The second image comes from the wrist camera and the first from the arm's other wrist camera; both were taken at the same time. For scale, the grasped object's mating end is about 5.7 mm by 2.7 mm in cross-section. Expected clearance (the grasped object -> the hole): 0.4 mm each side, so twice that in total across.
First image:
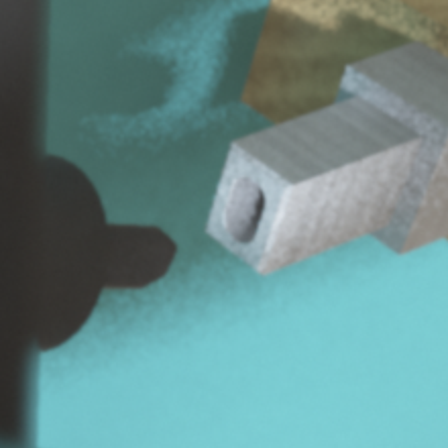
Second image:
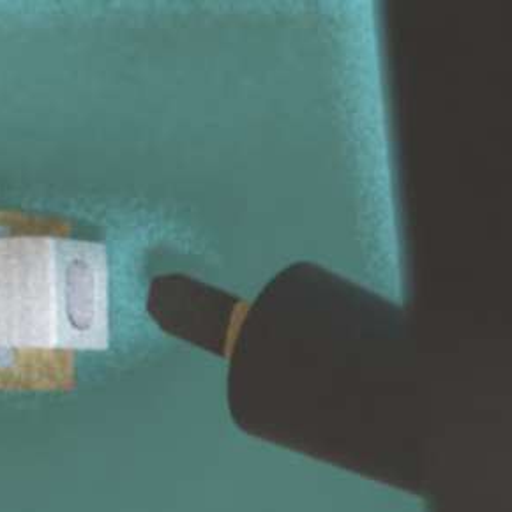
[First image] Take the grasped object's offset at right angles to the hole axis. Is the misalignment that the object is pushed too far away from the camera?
No
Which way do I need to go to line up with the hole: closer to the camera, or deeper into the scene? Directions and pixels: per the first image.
Deeper into the scene.
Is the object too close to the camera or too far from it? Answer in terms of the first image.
Too close
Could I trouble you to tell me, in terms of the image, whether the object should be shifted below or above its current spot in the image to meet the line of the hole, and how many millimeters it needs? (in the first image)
Above, 1.4 mm
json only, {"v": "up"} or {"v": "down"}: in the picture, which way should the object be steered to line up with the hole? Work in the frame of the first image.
{"v": "up"}
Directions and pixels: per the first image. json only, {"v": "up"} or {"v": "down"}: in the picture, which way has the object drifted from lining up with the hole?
{"v": "down"}
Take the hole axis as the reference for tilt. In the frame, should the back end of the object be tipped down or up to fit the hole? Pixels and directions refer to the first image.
down
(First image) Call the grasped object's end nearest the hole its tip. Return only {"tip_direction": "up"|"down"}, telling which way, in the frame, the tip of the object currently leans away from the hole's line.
{"tip_direction": "down"}
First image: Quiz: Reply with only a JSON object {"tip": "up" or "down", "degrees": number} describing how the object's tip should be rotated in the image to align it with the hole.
{"tip": "up", "degrees": 16.6}
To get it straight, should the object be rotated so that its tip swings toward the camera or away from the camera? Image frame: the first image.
Toward the camera
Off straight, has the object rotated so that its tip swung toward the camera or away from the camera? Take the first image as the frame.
Away from the camera
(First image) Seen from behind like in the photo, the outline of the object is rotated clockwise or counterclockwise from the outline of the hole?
counterclockwise
